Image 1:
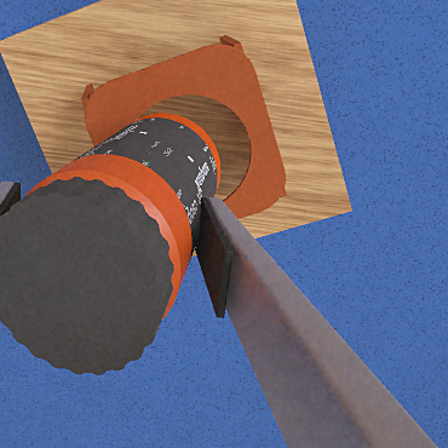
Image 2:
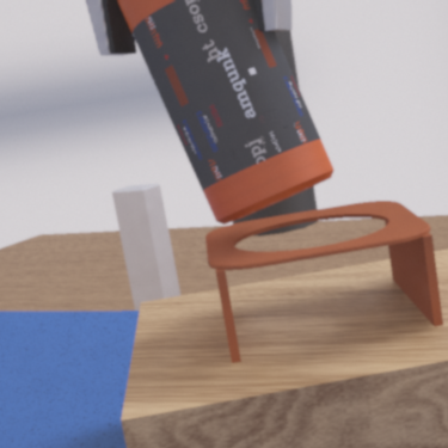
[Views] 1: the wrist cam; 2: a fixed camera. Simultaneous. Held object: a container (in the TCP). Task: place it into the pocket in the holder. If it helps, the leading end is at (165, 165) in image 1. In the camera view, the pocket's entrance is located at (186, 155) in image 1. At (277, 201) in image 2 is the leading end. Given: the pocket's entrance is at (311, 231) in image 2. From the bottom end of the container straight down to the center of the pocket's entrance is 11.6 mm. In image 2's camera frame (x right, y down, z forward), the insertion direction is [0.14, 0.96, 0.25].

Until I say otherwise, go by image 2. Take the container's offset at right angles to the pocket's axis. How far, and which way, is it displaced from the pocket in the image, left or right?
9.7 mm left
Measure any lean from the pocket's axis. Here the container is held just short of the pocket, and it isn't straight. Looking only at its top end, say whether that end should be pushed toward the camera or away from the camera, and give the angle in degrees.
Toward the camera, 9.7°
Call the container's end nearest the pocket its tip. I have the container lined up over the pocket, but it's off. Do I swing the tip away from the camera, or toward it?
Away from the camera.
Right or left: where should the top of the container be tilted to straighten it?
right
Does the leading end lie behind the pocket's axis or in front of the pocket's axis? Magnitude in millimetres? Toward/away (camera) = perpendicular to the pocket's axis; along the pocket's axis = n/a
2.7 mm behind
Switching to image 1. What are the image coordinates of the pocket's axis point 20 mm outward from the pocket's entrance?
(193, 173)
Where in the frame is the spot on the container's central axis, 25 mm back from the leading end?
(150, 183)
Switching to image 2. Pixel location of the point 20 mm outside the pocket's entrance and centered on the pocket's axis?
(302, 173)
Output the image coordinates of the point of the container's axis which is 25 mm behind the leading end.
(247, 133)
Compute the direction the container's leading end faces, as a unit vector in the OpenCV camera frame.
[0.40, 0.91, 0.08]
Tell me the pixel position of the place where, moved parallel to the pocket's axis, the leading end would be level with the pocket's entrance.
(283, 234)
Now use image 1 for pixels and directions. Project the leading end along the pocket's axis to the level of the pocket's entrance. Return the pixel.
(163, 155)
